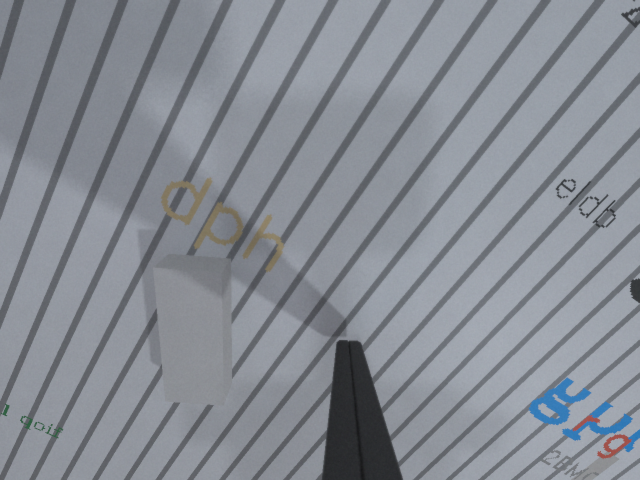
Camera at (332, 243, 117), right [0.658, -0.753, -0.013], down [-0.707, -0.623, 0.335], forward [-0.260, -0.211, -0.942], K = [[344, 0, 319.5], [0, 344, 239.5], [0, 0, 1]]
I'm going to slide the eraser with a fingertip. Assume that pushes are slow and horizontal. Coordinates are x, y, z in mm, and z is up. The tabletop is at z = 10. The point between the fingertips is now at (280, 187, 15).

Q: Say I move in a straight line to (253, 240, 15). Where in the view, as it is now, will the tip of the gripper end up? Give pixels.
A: (178, 310)

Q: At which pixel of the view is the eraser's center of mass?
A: (197, 331)

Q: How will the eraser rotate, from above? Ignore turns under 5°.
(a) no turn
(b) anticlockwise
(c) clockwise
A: b
